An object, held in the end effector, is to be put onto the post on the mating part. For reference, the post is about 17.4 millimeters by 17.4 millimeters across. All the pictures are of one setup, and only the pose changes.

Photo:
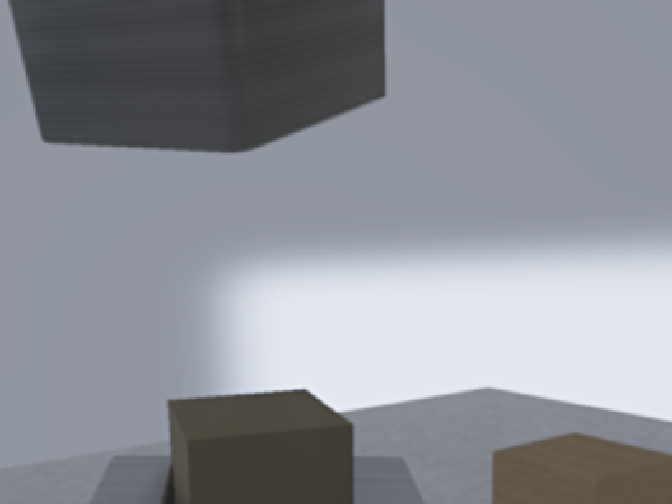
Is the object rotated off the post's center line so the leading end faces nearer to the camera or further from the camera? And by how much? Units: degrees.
further, 16°

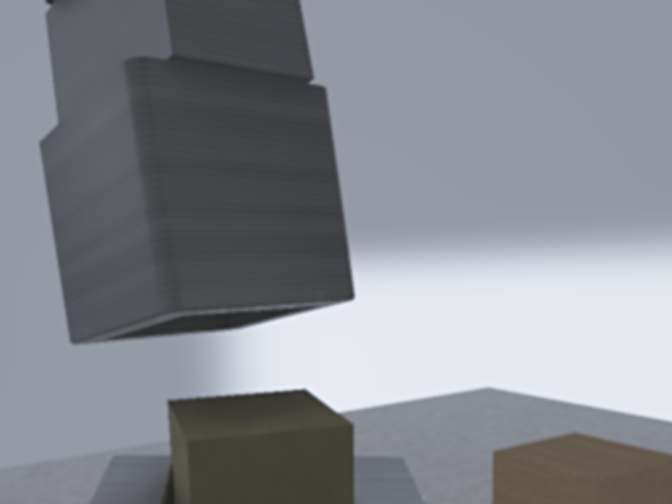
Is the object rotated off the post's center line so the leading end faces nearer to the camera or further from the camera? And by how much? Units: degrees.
nearer, 13°

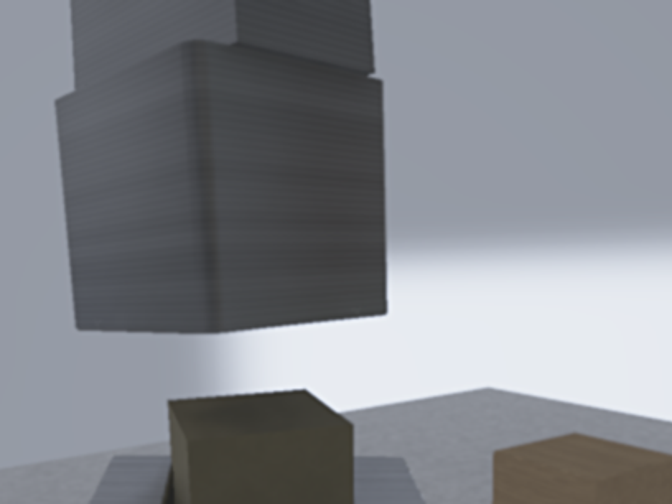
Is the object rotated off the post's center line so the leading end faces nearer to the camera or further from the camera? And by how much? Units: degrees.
nearer, 5°

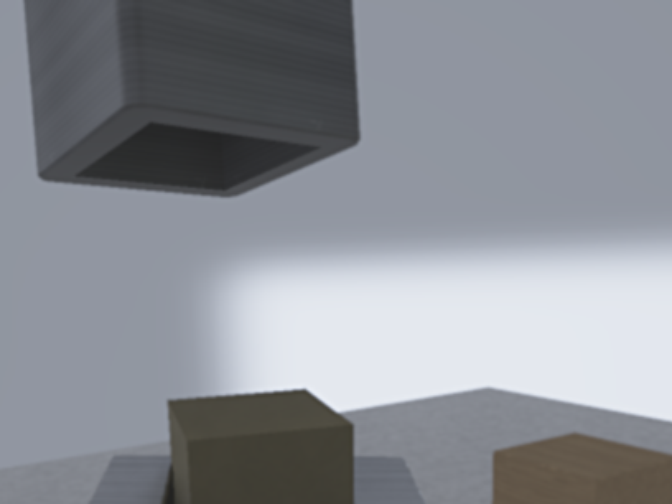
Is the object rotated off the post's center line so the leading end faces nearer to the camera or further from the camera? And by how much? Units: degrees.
nearer, 12°

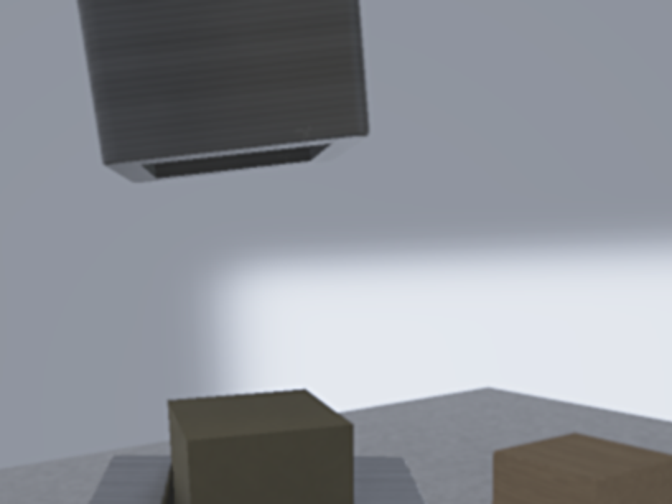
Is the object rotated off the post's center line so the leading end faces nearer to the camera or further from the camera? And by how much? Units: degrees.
nearer, 1°

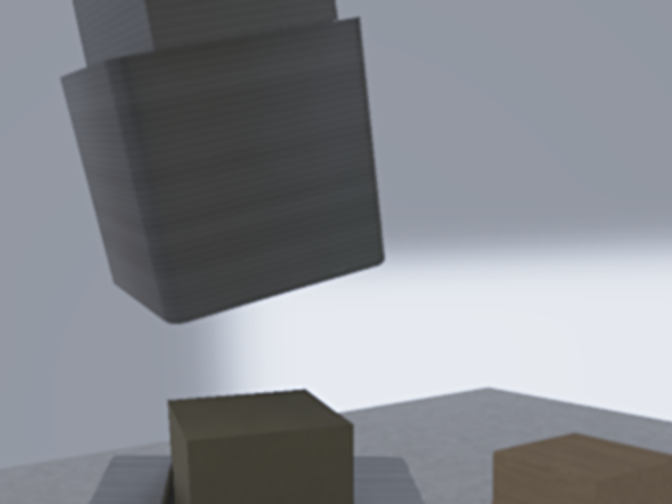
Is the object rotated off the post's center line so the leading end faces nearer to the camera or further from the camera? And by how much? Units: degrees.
further, 9°

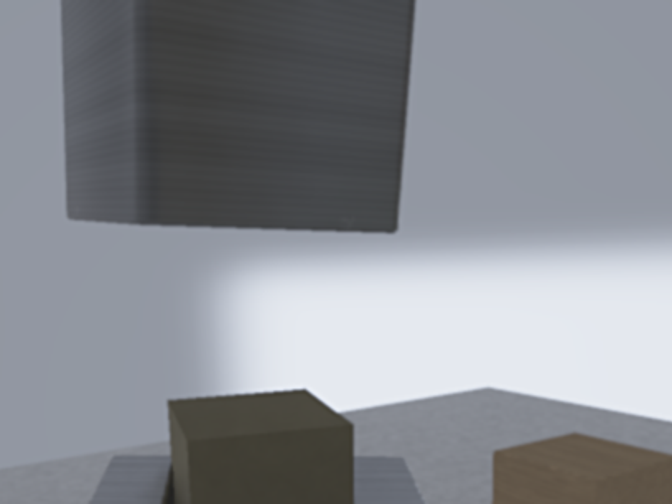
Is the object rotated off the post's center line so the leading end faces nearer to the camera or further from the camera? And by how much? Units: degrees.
0°

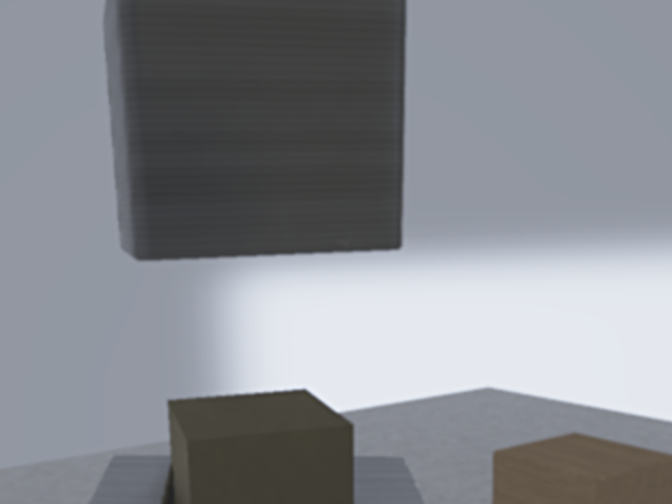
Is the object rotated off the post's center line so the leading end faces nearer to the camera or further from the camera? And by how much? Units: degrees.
0°
